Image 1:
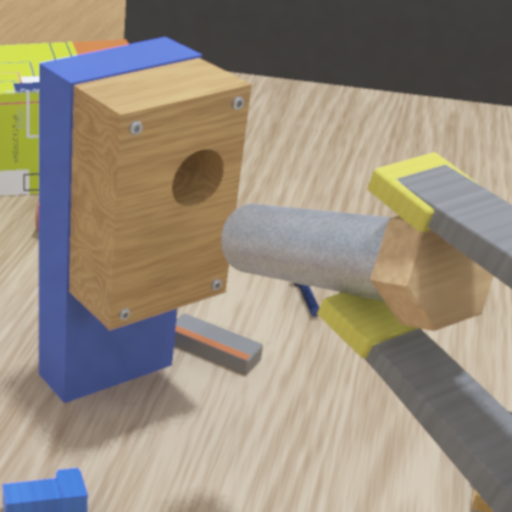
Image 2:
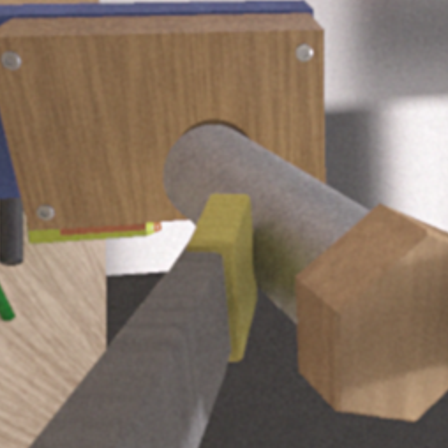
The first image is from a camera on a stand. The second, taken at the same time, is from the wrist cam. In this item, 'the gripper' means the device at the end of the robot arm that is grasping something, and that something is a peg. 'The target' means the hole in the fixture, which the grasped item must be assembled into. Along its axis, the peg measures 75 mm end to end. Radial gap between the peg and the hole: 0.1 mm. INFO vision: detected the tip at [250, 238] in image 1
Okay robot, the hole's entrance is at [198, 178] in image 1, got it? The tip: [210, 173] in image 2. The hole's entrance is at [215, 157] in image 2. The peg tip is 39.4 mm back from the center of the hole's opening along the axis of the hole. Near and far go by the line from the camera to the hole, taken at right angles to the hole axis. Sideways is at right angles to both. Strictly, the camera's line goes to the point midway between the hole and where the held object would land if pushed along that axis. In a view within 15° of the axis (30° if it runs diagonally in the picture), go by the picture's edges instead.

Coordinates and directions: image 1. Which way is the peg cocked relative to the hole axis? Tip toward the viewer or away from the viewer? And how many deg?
15 deg away
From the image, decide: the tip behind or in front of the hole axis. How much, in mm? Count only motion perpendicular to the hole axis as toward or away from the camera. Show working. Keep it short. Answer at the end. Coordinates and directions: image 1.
Image 1: tip at [250, 238], hole at [198, 178]
Image 2: tip at [210, 173], hole at [215, 157]
Let g be the gap along the axis, d the offset away from image 1's camera, and s the offset downward in image 1
s ≈ 6.7 mm
In image 1 it looks 23.2 mm out along the axis: 0.72 g + 0.69 d - 0.01 s = 23.2
In image 2 it looks -1.1 mm across the axis (right is positive): -0.58 d - 0.81 s = -1.1
Solving: g = 39.5 mm, d = -7.5 mm
=> 7.5 mm in front
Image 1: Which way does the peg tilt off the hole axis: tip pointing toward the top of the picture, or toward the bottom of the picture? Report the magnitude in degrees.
16 deg down
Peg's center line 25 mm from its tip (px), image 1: [306, 246]
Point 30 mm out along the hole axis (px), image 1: [256, 216]
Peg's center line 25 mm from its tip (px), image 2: [260, 211]
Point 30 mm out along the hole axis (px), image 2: [216, 199]
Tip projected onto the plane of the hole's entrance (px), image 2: [210, 121]
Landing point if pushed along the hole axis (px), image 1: [173, 186]
